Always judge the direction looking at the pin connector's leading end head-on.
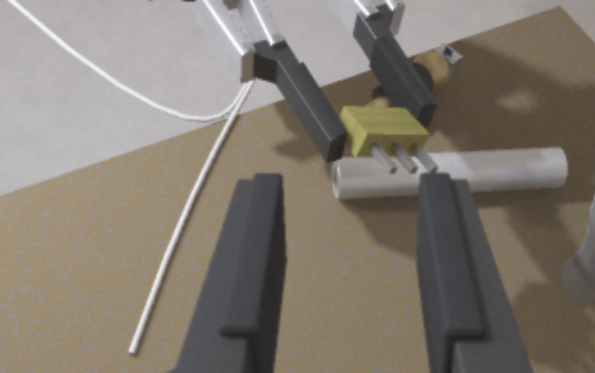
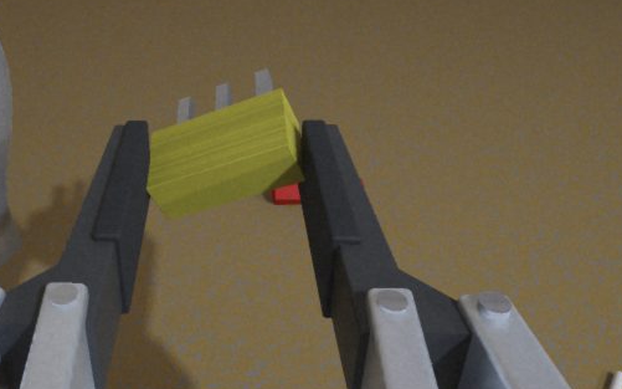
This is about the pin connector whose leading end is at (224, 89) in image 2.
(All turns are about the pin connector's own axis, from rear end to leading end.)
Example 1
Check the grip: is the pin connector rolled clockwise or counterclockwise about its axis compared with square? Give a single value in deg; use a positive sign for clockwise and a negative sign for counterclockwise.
24
